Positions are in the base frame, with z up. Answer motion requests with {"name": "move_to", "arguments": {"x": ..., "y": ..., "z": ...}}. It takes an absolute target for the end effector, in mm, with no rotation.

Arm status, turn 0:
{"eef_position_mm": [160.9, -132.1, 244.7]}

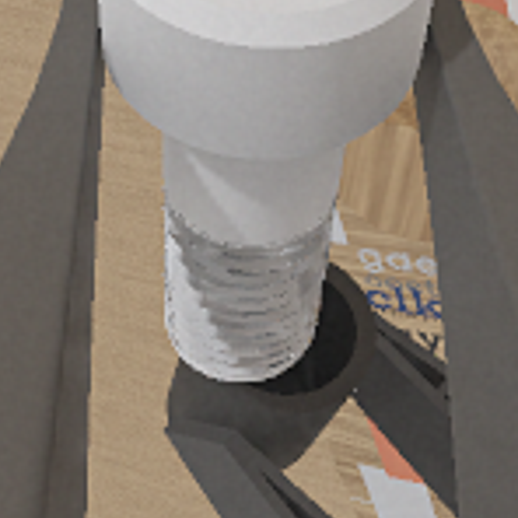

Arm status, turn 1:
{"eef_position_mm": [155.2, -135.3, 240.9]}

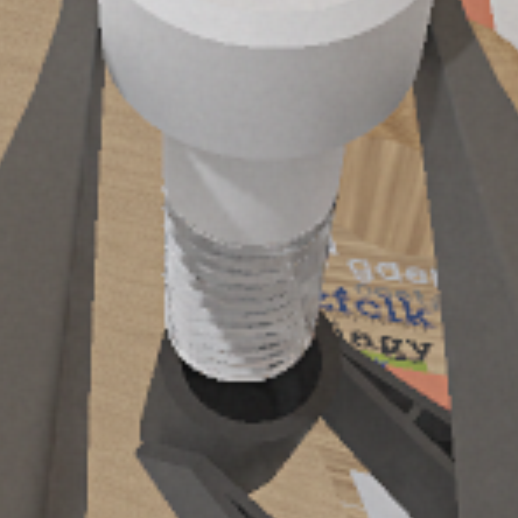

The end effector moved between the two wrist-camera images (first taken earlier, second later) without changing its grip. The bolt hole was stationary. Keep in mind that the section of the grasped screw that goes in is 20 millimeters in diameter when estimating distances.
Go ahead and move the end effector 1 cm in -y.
{"name": "move_to", "arguments": {"x": 155.2, "y": -145.3, "z": 240.9}}
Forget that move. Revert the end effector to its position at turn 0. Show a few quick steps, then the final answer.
Now at [155.2, -135.3, 240.9]
Move by [5.7, 3.2, 3.8]
x: 155.2 + 5.7 = 160.9
y: -135.3 + 3.2 = -132.1
z: 240.9 + 3.8 = 244.7
Answer: {"name": "move_to", "arguments": {"x": 160.9, "y": -132.1, "z": 244.7}}
